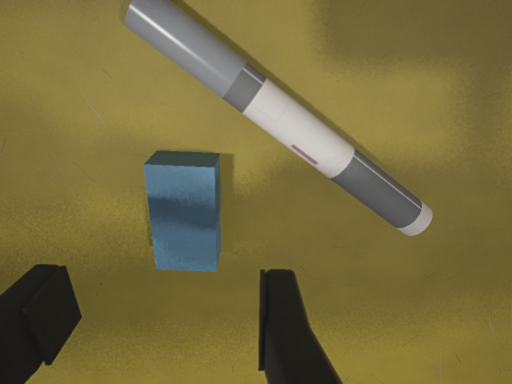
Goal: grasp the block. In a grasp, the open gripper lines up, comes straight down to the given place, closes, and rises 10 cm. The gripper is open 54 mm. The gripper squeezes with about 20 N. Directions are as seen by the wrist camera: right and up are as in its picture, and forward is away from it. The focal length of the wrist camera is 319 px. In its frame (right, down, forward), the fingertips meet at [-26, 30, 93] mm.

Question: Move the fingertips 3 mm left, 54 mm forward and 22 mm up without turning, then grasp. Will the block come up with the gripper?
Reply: Yes.
